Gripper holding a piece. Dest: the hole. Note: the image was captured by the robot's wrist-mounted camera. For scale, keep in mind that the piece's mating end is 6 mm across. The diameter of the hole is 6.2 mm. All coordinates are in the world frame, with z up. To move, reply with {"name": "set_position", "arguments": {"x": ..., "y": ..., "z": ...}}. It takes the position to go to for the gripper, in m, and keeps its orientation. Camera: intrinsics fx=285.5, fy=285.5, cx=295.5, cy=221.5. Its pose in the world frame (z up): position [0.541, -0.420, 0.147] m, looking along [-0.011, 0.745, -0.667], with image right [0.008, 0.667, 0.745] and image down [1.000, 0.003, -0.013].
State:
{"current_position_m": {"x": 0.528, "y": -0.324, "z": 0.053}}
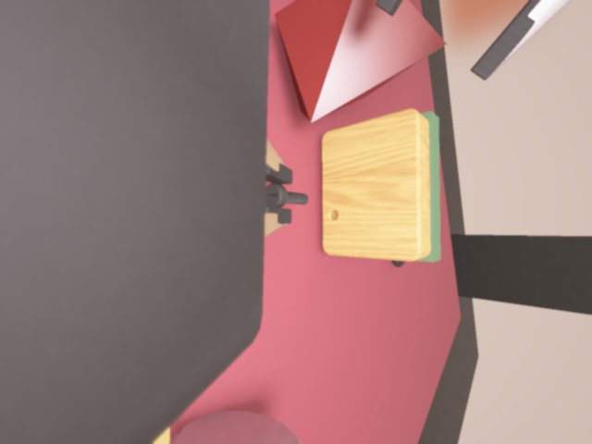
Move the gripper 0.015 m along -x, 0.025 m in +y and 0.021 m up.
{"name": "set_position", "arguments": {"x": 0.513, "y": -0.299, "z": 0.074}}
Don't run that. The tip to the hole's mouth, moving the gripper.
{"name": "set_position", "arguments": {"x": 0.535, "y": -0.286, "z": 0.045}}
